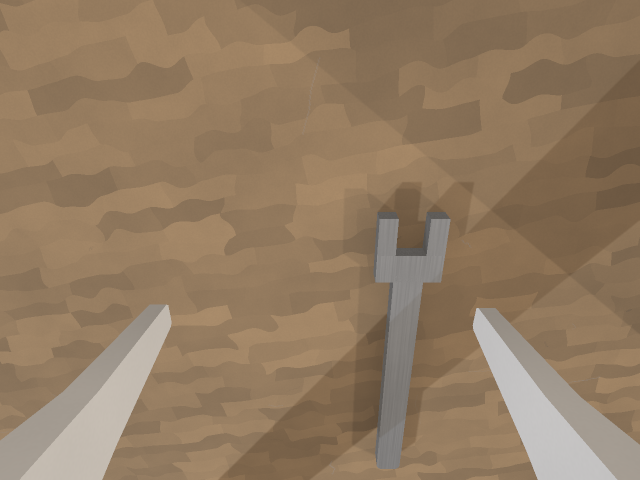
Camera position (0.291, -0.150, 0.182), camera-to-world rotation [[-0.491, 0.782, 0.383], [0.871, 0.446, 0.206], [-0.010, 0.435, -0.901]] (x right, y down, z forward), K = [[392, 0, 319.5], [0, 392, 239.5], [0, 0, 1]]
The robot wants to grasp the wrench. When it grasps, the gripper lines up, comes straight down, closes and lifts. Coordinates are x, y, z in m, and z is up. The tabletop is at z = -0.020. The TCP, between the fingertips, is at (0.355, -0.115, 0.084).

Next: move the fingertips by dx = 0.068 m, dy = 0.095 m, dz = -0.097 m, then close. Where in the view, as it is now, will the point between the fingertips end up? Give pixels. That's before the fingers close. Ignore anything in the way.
(398, 358)

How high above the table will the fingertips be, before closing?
0.007 m

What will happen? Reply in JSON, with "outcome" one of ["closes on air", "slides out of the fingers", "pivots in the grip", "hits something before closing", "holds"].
{"outcome": "holds"}
